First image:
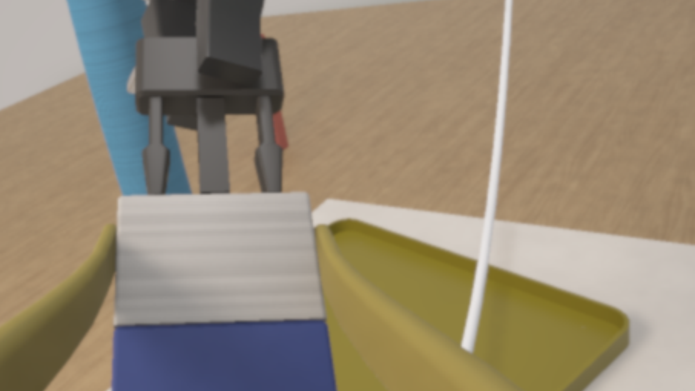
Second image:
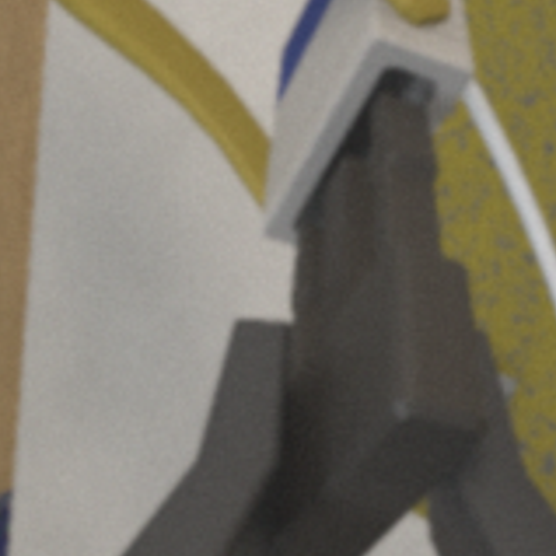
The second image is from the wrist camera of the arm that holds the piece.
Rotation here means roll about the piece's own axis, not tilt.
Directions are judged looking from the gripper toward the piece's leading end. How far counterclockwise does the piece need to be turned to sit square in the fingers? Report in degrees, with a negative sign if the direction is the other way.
21

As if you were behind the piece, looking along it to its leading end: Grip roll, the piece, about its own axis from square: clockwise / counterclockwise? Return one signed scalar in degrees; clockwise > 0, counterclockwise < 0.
21

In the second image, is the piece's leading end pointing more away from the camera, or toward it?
Away

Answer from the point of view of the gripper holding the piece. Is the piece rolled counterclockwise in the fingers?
No

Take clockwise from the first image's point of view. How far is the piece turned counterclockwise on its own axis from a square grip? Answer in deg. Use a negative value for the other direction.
21
